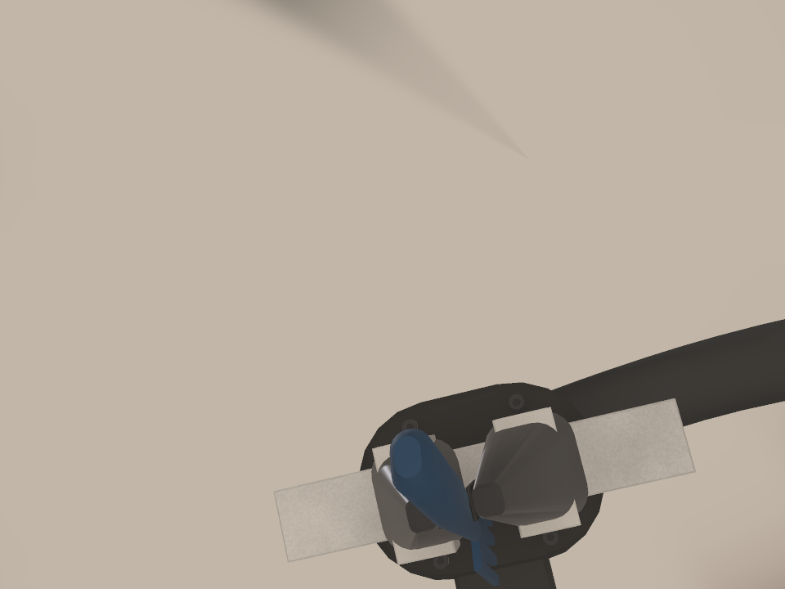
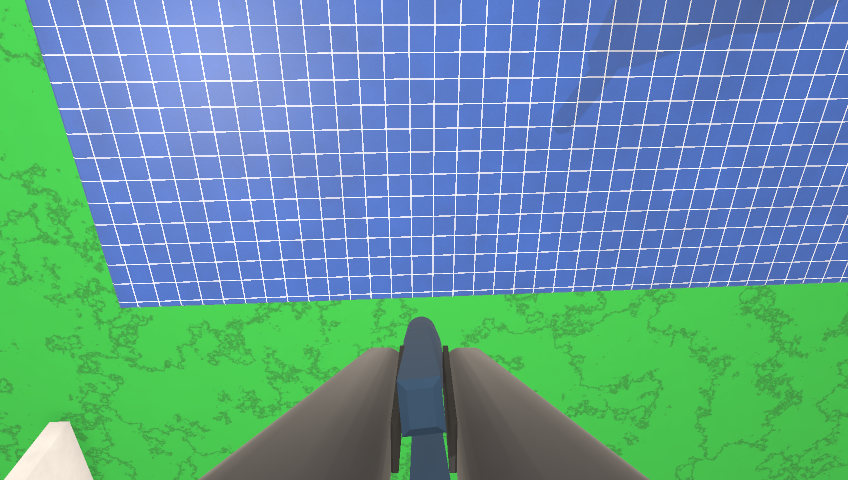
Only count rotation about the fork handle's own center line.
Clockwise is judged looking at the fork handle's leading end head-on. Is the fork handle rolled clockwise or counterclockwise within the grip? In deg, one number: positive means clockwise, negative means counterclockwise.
6
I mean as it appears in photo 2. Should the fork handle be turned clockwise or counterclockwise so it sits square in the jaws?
Clockwise
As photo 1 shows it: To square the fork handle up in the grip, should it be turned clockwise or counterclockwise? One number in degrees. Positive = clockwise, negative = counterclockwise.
-6
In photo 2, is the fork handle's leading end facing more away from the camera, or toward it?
Away
